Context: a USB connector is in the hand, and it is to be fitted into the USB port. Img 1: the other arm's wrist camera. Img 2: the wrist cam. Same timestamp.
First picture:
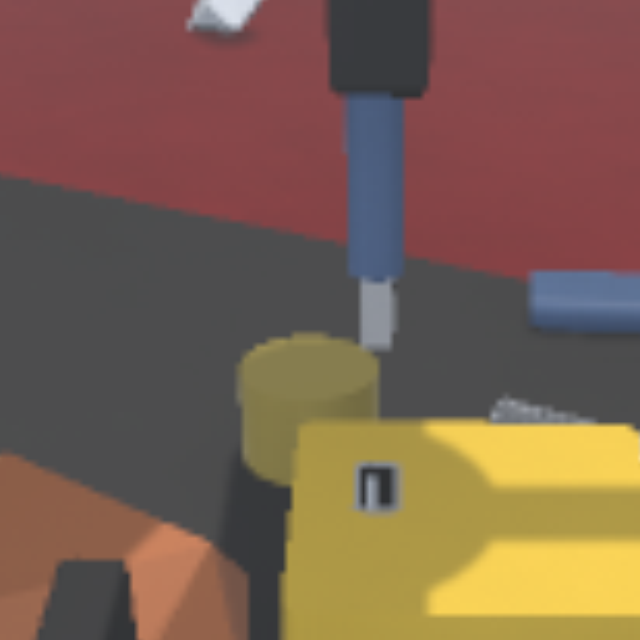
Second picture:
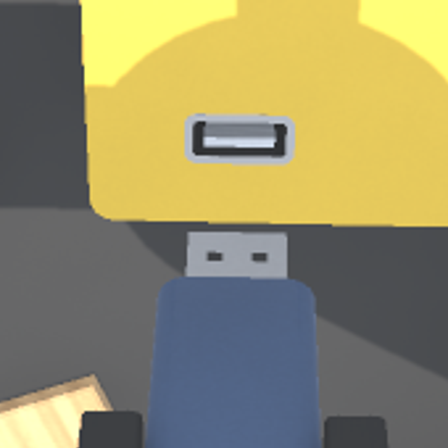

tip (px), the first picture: (377, 331)
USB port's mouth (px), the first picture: (377, 486)
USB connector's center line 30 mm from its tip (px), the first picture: (375, 136)
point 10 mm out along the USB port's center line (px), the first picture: (377, 431)
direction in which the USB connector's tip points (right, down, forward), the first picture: [-0.03, 0.81, 0.58]
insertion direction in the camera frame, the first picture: [-0.03, 0.81, 0.58]
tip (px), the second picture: (237, 246)
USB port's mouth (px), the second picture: (239, 139)
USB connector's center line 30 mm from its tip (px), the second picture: (234, 396)
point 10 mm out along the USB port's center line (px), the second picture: (238, 177)
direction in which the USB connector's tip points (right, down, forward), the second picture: [0.01, -0.65, 0.76]
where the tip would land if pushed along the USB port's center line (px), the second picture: (239, 138)
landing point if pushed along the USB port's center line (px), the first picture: (378, 487)
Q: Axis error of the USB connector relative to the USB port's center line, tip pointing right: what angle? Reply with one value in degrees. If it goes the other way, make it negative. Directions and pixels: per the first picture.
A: 0
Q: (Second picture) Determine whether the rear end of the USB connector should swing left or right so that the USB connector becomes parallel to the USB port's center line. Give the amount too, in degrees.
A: 0°
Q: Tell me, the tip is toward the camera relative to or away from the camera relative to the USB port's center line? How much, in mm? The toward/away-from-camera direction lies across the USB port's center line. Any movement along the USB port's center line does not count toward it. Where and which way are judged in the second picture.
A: toward, 0.1 mm
